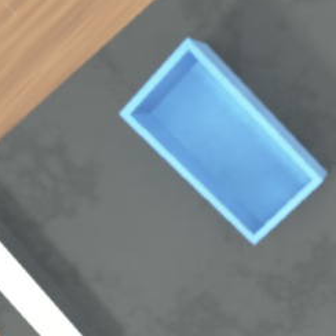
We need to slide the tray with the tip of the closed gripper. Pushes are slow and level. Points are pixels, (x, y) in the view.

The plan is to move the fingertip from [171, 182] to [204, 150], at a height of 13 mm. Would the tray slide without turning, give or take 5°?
No.
